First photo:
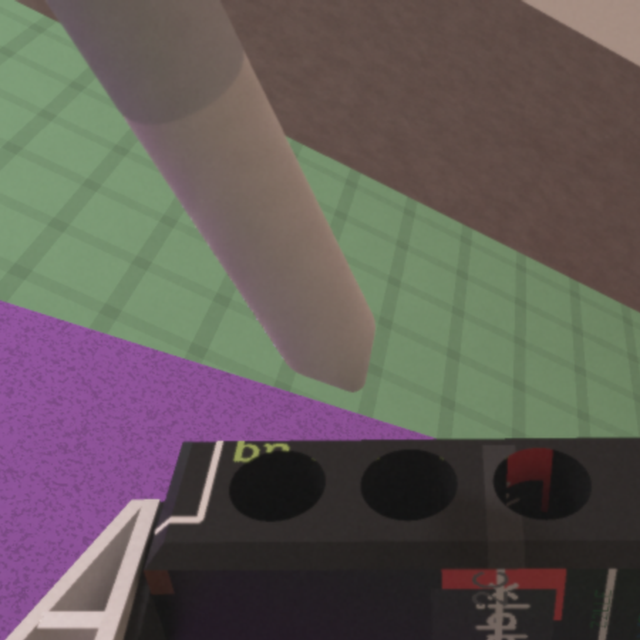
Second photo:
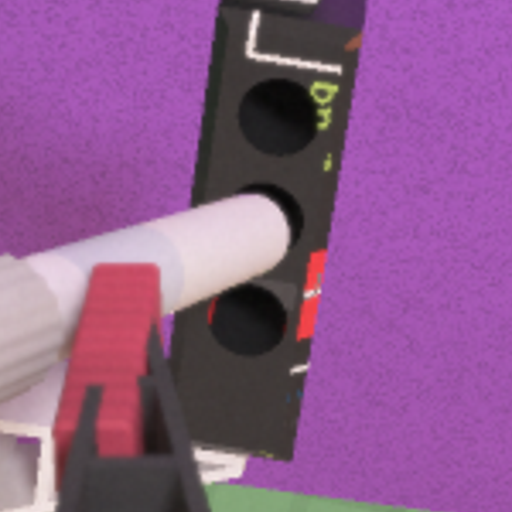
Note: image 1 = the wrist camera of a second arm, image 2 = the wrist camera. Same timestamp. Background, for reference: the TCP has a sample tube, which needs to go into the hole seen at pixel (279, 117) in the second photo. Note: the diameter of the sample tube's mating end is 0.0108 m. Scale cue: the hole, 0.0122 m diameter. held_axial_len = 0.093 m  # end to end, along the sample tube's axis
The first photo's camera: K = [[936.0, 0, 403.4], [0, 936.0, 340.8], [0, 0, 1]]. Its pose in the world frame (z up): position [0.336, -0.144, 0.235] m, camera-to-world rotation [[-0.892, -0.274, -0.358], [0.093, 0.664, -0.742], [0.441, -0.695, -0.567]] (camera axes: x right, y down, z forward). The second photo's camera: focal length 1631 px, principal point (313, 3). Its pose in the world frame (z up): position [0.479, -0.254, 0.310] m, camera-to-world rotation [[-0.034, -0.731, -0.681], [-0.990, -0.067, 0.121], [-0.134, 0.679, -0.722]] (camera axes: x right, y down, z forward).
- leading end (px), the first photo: (354, 382)
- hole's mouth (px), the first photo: (277, 484)
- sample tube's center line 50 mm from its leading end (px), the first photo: (154, 32)
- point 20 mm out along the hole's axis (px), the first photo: (255, 361)
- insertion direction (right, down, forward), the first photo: [0.04, 0.79, 0.62]
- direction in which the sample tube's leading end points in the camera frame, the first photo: [0.26, 0.56, 0.79]
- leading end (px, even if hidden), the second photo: (274, 225)
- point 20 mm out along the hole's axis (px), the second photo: (266, 165)
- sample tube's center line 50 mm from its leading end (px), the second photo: (125, 279)
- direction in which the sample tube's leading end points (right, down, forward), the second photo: [0.31, 0.01, 0.95]
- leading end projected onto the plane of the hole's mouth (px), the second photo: (283, 186)
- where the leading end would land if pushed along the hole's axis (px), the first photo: (362, 471)
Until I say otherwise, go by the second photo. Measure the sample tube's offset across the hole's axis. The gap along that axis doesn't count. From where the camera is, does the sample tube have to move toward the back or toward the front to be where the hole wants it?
front
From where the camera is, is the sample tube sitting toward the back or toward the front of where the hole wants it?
back
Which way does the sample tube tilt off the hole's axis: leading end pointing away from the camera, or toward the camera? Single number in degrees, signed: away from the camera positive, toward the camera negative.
+12
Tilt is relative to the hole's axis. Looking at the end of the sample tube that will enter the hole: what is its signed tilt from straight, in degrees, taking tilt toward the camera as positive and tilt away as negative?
-12°
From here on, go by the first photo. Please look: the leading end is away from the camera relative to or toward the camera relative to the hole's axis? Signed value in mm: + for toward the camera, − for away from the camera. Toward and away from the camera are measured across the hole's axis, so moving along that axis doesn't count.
-0.1
